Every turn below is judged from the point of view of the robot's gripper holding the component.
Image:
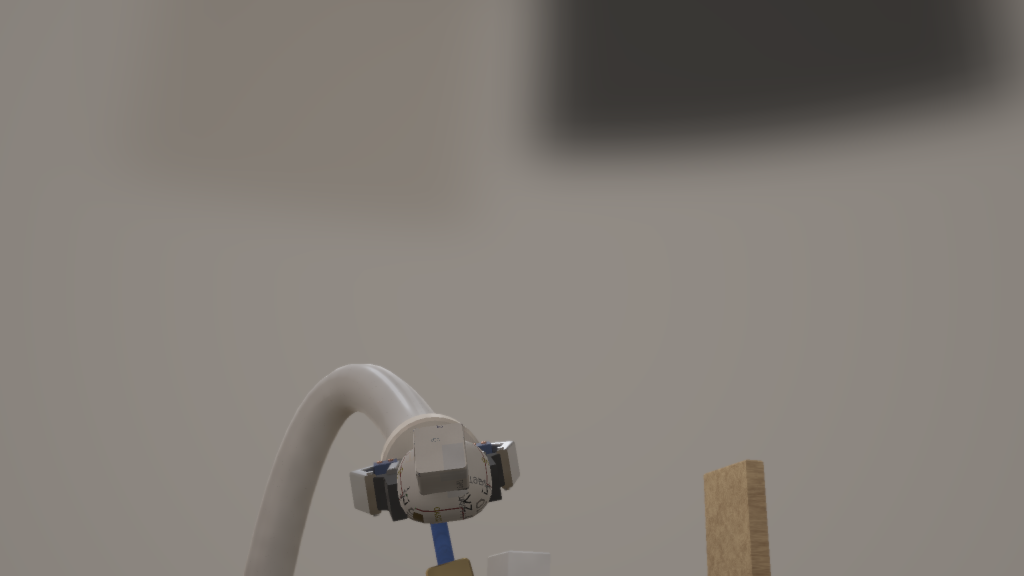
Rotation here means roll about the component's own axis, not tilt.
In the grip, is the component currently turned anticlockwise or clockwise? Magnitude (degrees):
5° anticlockwise
